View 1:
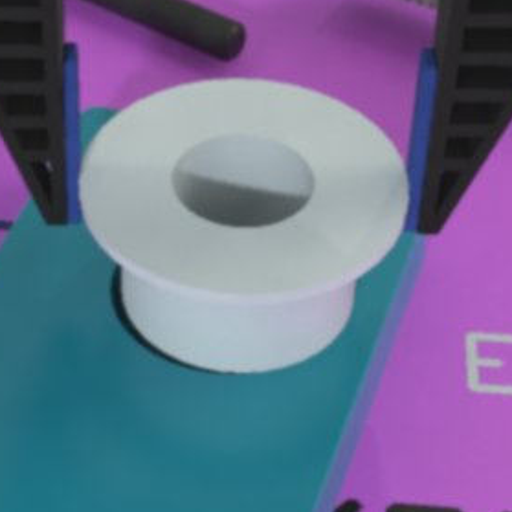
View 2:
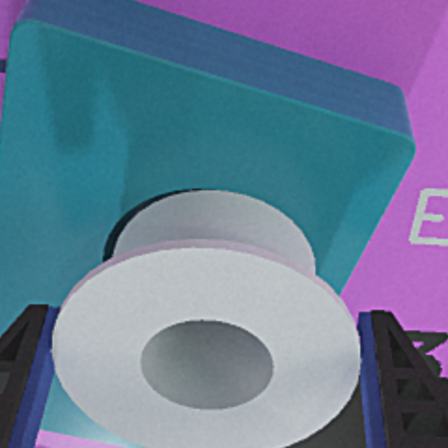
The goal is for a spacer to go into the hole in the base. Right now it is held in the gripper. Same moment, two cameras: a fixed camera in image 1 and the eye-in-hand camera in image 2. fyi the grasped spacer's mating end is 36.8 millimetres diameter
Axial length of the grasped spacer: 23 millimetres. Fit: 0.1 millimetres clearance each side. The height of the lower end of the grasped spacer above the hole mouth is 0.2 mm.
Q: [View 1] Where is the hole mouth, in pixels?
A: (225, 289)
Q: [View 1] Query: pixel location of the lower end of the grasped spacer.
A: (237, 288)
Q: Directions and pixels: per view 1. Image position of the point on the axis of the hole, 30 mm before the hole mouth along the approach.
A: (231, 145)
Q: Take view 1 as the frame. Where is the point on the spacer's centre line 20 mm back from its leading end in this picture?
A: (242, 194)
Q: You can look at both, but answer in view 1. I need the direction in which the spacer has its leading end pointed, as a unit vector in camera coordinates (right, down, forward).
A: [0.04, 0.74, 0.67]
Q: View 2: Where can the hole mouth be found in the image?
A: (204, 273)
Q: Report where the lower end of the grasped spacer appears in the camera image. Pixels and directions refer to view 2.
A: (214, 274)
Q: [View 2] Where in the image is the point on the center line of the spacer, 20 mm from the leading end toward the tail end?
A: (208, 354)
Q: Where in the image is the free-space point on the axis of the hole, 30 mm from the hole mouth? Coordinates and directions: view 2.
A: (192, 399)
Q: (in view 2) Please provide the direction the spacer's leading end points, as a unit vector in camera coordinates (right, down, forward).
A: [0.01, -0.71, 0.70]
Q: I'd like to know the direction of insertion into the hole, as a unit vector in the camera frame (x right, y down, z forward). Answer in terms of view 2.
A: [0.01, -0.71, 0.70]
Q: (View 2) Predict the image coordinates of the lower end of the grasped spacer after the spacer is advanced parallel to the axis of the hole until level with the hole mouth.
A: (214, 273)
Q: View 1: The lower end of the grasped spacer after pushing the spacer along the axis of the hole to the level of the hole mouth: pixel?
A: (236, 289)
